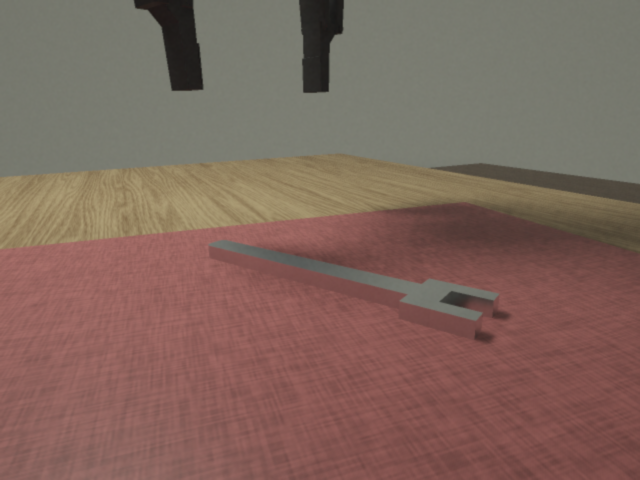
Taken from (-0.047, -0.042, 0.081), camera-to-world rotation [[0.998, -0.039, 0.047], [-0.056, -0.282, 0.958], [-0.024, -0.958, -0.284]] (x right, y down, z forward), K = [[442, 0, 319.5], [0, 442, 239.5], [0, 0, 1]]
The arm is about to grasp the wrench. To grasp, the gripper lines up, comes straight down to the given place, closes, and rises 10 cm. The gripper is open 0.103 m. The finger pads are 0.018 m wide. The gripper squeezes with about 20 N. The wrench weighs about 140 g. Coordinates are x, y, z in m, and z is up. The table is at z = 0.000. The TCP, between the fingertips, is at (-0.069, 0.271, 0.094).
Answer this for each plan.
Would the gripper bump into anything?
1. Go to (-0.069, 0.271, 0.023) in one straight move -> No.
